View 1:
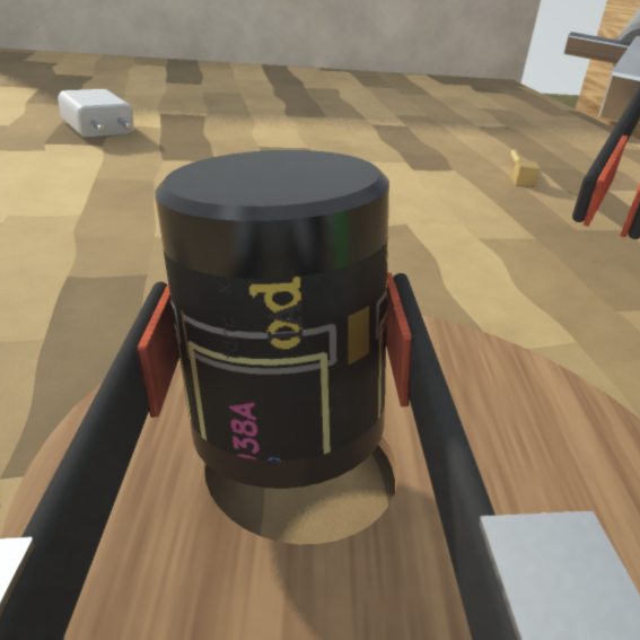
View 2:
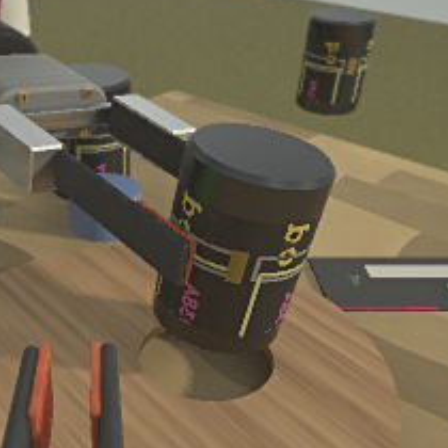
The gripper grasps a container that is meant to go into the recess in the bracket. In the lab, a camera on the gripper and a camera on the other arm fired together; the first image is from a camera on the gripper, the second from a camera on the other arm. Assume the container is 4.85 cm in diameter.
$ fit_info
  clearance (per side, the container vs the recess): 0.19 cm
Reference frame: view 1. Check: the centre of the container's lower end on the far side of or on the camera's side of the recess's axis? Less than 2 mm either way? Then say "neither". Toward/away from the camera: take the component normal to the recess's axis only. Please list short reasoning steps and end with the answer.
View 1: bottom at [289, 426], recess at [302, 462]
View 2: bottom at [214, 317], recess at [206, 355]
Let g be the gap along the axis, d the offset away from view 1's camera, and s the offset to the right in view 1
s ≈ -4.2 mm
In view 1 it looks 8.6 mm out along the axis: 0.7 g + 0.71 d + 0.01 s = 8.6
In view 2 it looks 14.6 mm out along the axis: 0.79 g - 0.45 d - 0.42 s = 14.6
Solving: g = 14.8 mm, d = -2.5 mm
Answer: camera's side
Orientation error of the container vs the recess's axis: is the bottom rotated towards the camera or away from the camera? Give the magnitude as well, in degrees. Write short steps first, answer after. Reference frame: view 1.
Bottom at [289, 426]
50 mm back along its center line: [277, 243]
If it were straight, that would be at [303, 251]
The difference has a component of 7.4 px away from the camera
At about 2.02 px/mm, that's 7.4 / 2.02 = 3.7 mm
Its top leans asin(3.7 / 50) = 4° that way, so its bottom points towards the camera
Answer: 4 deg towards
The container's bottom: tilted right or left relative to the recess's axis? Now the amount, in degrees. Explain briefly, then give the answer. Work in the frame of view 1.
Bottom at [289, 426]
50 mm back along its center line: [277, 243]
If it were straight, that would be at [303, 251]
The difference has a component of 26.7 px left
At about 4.61 px/mm, that's 26.7 / 4.61 = 5.8 mm
Its top leans asin(5.8 / 50) = 7° that way, so its bottom points right
Answer: 7 deg right
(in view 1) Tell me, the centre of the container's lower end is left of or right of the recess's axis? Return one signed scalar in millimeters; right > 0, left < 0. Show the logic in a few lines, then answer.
Bottom at [289, 426], recess at [302, 462]
Gap along the axis ≈ 14.9 mm
Pushed straight in, it lands at [286, 468]
Its miss has a component of 15.5 px left
Scale that way ≈ 3.7 px/mm
Offset = 15.5 / 3.7 = 4.2 mm
Answer: -4.2
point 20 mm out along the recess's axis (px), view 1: [307, 406]
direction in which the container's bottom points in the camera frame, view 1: [0.02, 0.90, 0.44]
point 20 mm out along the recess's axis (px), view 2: [211, 313]
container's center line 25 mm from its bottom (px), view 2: [230, 260]
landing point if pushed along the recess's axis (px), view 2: [210, 348]
